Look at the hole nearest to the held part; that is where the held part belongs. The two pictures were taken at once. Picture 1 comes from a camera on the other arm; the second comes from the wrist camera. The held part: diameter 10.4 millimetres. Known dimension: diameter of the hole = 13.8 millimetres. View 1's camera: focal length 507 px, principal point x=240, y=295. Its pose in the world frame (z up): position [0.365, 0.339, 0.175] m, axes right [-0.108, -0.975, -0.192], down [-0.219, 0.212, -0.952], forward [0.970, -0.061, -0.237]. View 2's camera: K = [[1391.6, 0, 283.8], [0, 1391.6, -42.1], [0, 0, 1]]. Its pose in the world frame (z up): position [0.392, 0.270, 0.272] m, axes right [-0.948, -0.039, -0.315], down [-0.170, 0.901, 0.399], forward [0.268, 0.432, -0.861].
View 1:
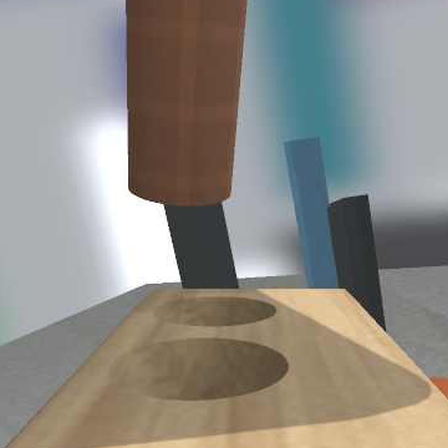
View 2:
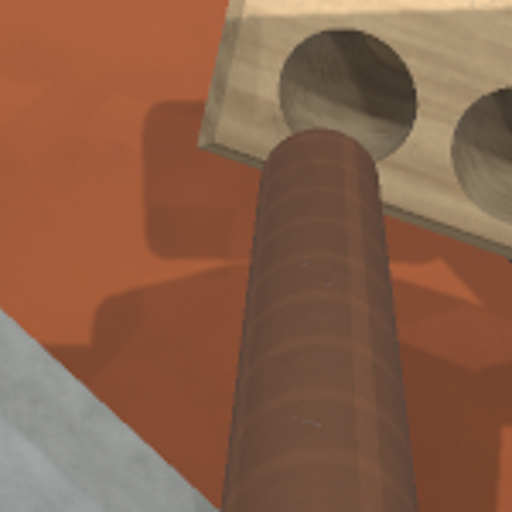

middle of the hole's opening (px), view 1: x=214, y=309
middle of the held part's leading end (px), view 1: x=180, y=189
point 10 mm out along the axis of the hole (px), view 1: x=213, y=219
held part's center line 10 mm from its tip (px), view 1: x=184, y=84
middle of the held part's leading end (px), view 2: x=319, y=185
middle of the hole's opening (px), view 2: x=346, y=97
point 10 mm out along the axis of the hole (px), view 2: x=316, y=132
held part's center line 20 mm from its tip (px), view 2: x=319, y=282
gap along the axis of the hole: 13.1 mm
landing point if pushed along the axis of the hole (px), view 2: x=358, y=134
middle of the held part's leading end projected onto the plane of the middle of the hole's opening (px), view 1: x=183, y=314
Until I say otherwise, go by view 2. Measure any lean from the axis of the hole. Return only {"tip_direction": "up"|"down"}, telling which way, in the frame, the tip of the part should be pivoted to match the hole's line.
{"tip_direction": "up"}
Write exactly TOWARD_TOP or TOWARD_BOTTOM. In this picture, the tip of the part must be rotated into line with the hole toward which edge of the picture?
TOWARD_TOP
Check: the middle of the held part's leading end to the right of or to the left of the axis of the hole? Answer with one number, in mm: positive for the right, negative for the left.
1.2
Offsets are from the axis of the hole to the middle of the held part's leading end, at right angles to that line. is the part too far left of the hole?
no
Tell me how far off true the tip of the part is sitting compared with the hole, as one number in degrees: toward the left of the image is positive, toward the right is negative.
16.6°
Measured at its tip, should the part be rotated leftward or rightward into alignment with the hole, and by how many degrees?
Rightward, 16.6°
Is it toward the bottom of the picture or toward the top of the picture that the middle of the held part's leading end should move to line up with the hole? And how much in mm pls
up, 3.6 mm
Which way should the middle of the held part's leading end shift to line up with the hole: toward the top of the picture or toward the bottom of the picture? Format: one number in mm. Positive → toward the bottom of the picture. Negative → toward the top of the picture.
-3.6
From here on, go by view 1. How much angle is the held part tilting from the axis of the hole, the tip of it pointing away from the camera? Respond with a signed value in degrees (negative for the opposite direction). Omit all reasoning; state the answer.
16.2
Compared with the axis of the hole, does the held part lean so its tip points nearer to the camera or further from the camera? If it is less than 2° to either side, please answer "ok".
further
